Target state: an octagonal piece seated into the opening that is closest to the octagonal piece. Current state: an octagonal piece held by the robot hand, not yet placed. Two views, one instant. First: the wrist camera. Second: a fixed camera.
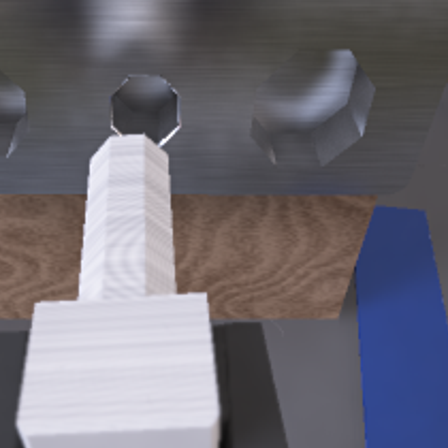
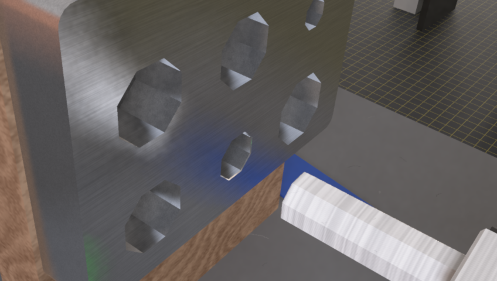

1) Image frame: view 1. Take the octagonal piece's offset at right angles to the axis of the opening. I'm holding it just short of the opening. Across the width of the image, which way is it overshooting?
To the left.
